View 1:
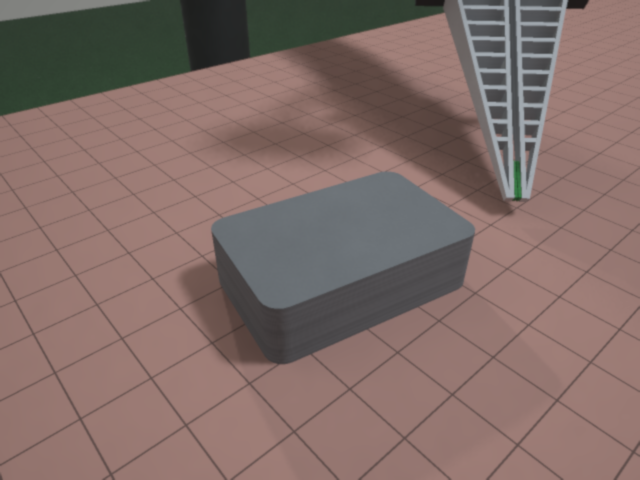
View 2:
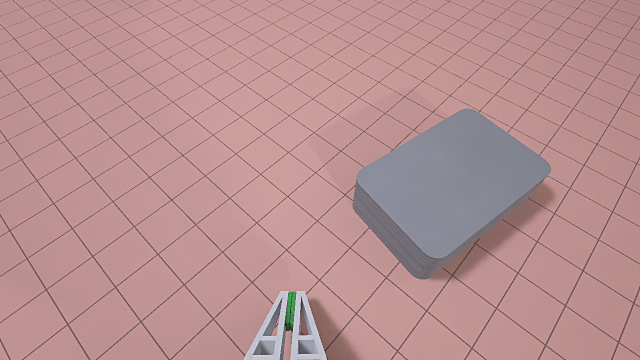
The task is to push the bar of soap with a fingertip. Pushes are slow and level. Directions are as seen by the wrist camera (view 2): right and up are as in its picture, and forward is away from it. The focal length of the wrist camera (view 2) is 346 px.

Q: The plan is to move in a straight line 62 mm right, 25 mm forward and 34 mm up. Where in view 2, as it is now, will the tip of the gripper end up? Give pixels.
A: (426, 206)

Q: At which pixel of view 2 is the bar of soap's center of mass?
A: (447, 186)

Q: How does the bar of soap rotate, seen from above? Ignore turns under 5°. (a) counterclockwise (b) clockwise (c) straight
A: c

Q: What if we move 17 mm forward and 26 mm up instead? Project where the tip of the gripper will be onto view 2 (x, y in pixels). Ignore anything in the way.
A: (295, 225)

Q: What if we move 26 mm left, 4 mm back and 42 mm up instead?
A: (225, 192)
